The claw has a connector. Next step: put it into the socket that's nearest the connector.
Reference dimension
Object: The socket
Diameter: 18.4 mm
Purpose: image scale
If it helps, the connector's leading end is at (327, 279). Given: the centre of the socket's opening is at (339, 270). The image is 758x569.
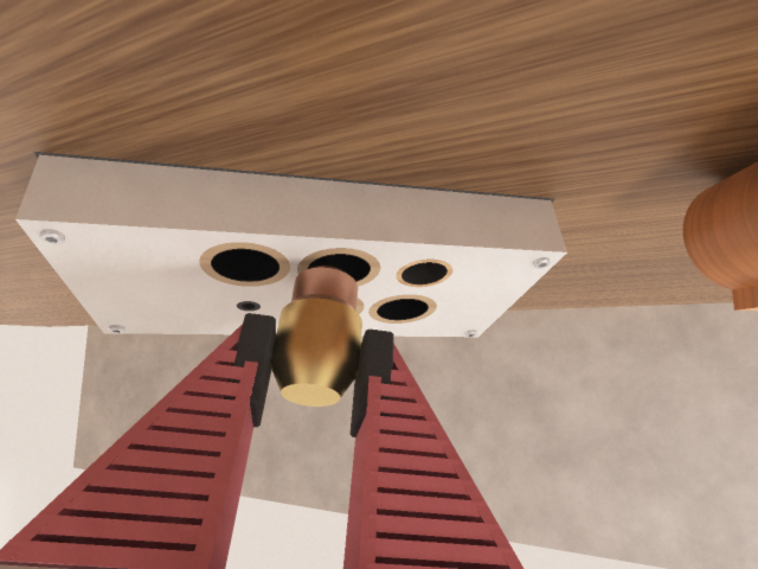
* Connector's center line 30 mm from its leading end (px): (313, 376)
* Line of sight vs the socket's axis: 60 degrees
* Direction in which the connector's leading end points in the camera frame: [0.04, -0.81, 0.59]
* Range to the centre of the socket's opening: 13.5 cm
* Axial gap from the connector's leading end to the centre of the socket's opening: 2.5 mm
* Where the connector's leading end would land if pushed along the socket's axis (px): (327, 271)
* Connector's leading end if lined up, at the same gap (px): (339, 277)
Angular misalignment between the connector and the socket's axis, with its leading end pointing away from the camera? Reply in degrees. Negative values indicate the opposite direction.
7
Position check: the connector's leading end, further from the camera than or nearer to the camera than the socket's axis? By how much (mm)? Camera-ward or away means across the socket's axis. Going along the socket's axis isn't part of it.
Further, 0.6 mm
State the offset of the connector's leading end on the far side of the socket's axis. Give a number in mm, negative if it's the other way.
0.6
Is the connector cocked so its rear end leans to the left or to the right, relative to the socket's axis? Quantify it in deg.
Left, 8 degrees
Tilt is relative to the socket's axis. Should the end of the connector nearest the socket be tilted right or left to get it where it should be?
left
